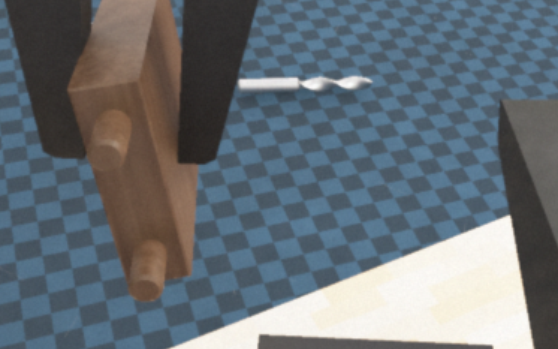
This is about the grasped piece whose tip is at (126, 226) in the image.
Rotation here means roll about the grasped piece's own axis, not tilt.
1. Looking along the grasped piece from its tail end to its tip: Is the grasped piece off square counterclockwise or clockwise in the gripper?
clockwise
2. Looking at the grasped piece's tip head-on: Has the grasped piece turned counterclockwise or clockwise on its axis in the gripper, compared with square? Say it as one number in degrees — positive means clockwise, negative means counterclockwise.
-14
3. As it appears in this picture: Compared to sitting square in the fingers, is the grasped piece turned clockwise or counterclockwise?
counterclockwise
